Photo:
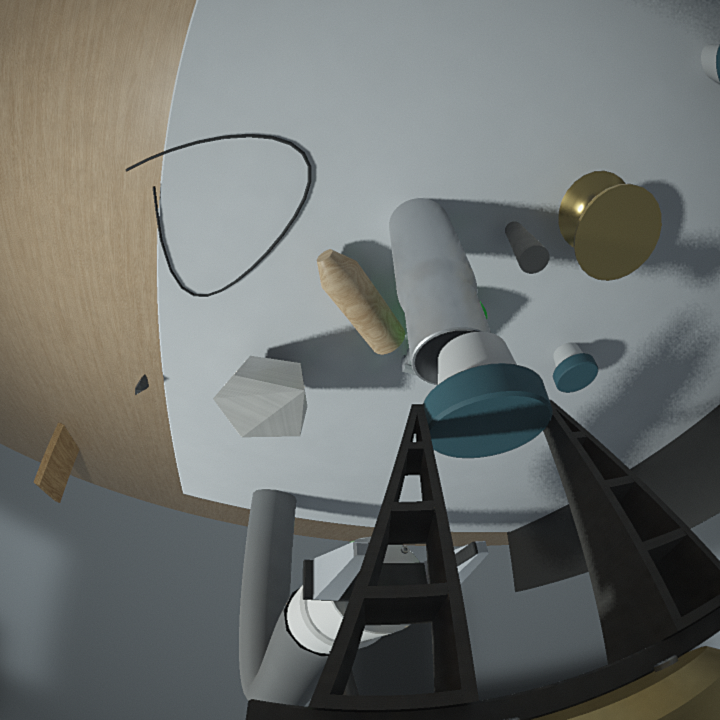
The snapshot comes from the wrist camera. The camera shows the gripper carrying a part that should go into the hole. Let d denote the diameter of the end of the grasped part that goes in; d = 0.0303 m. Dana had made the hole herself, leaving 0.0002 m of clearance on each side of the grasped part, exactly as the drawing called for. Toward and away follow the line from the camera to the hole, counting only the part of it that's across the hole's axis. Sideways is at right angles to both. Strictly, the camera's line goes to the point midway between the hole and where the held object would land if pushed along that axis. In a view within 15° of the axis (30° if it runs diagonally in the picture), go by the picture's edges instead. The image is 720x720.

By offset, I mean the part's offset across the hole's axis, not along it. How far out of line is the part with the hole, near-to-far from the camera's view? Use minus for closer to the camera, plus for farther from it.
-2.0 mm

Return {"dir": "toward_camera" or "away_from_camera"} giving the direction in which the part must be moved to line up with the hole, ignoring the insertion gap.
{"dir": "away_from_camera"}

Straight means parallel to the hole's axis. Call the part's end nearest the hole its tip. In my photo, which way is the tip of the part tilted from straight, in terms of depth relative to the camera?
Toward the camera

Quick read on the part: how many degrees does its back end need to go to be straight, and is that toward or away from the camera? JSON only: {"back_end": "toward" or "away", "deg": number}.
{"back_end": "toward", "deg": 2}

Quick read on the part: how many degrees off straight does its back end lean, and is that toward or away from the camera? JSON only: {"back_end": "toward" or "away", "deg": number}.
{"back_end": "away", "deg": 2}

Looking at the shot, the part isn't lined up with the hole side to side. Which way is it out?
Right
